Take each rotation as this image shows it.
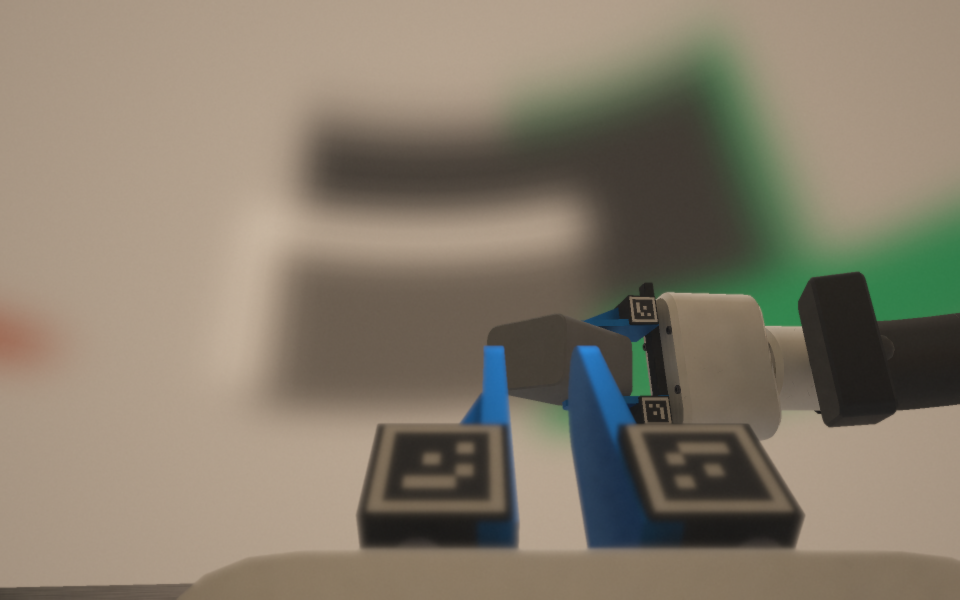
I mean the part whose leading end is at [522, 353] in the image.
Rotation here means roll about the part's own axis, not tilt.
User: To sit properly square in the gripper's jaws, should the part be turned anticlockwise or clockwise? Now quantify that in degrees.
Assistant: Anticlockwise, 6 degrees

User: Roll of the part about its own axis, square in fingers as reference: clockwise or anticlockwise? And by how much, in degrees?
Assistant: Clockwise, 6 degrees
